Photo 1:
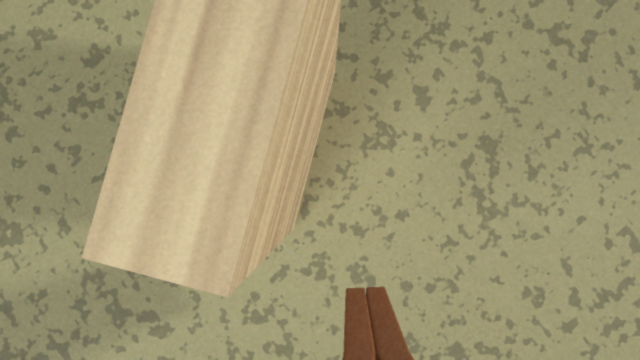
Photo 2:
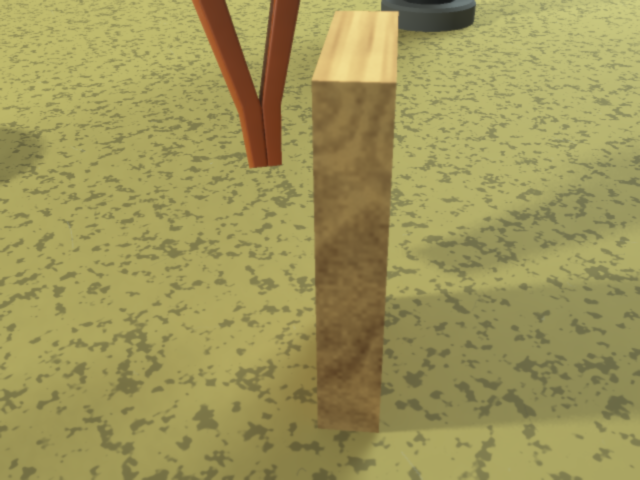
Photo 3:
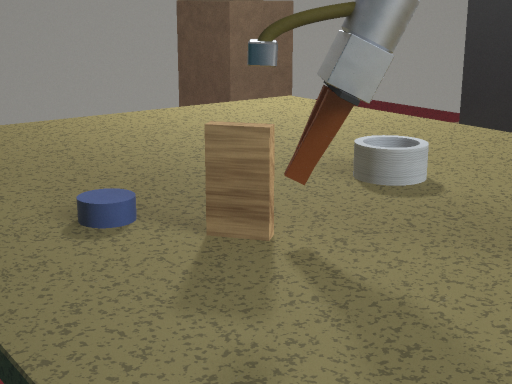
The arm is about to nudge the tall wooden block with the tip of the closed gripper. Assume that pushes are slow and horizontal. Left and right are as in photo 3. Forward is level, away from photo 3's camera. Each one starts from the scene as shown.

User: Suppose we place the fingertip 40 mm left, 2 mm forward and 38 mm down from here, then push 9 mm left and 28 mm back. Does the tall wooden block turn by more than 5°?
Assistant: Yes.

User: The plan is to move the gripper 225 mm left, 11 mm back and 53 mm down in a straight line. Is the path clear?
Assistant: No.

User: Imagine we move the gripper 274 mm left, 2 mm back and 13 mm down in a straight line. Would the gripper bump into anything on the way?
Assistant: Yes

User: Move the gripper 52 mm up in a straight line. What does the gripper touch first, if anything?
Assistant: Nothing

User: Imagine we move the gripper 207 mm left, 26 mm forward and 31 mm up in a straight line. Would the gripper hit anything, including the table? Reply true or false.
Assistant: false

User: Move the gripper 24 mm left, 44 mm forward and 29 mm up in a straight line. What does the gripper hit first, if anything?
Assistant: Nothing
